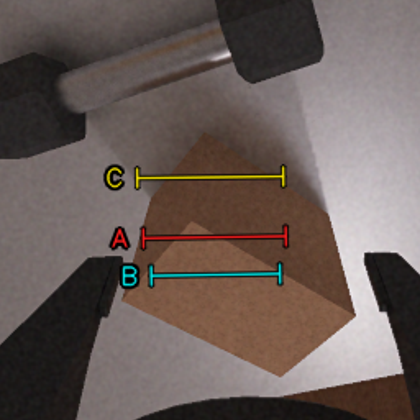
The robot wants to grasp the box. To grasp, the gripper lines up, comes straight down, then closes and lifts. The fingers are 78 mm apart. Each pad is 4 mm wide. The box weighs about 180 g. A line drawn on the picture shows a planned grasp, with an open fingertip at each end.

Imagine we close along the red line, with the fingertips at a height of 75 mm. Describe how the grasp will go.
It slips out as the fingers close.
